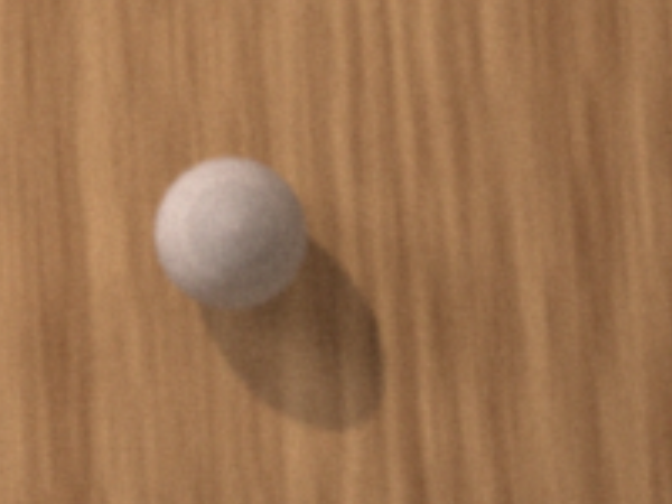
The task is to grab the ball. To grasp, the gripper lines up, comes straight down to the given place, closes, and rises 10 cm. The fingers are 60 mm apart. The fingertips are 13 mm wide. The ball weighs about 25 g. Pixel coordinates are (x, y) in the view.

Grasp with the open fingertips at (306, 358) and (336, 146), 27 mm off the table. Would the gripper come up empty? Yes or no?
Yes
